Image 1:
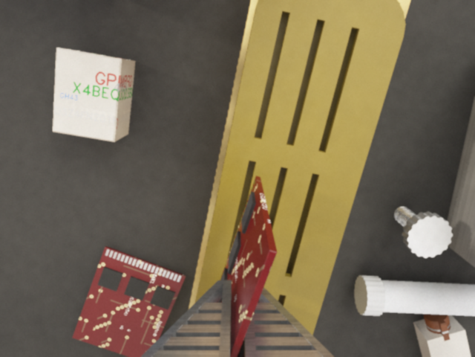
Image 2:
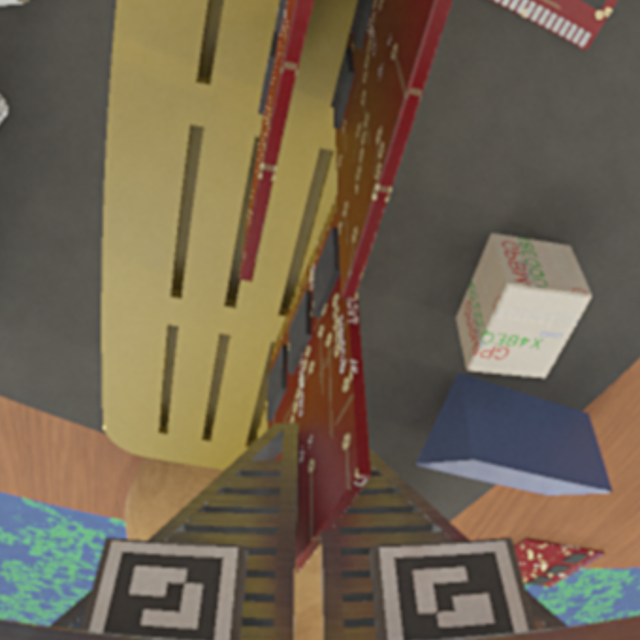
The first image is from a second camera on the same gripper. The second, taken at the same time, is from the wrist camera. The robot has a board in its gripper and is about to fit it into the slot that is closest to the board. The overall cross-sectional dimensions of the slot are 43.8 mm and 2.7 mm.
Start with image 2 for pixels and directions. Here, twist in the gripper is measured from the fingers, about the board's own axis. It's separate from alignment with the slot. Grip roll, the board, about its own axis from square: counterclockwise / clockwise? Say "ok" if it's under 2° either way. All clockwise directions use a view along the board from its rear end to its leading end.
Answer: Clockwise

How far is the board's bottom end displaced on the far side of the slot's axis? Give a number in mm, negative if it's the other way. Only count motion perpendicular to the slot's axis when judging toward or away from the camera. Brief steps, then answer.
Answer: Image 2: leading end at [306, 278], slot at [303, 240]
Image 1: leading end at [238, 231], slot at [240, 215]
Let g be the gap along the axis, d the offset away from image 2's camera, and s the offset to the right in image 2
s ≈ 0.8 mm
In image 2 it looks 7.0 mm out along the axis: 0.61 g + 0.79 d = 7.0
In image 1 it looks 5.7 mm out along the axis: 0.36 g - 0.93 d - 0.08 s = 5.7
Solving: g = 13.0 mm, d = -1.2 mm
Answer: -1.2

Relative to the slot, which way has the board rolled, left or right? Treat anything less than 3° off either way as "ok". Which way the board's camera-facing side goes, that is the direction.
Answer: Right

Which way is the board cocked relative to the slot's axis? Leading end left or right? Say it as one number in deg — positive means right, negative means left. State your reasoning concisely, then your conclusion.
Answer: Leading end at [306, 278]
50 mm back along its center line: [305, 514]
If it were straight, that would be at [300, 514]
The difference has a component of 4.7 px right
At about 7.31 px/mm, that's 4.7 / 7.31 = 0.6 mm
Its rear end leans asin(0.6 / 50) = 1° that way, so its leading end points left
Answer: -1
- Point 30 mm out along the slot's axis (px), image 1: [242, 250]
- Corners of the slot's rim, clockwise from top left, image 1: [249, 160], [256, 161], [232, 266], [225, 265]
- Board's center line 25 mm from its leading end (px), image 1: [239, 266]
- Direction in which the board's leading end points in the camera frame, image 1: [0.00, -0.26, 0.96]
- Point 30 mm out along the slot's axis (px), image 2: [299, 348]
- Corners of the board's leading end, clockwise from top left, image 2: [339, 186], [348, 189], [278, 352], [271, 350]
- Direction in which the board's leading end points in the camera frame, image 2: [0.00, -0.61, 0.79]
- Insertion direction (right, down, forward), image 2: [0.01, -0.61, 0.79]
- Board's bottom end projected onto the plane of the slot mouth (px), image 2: [307, 236]
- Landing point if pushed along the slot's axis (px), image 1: [238, 218]
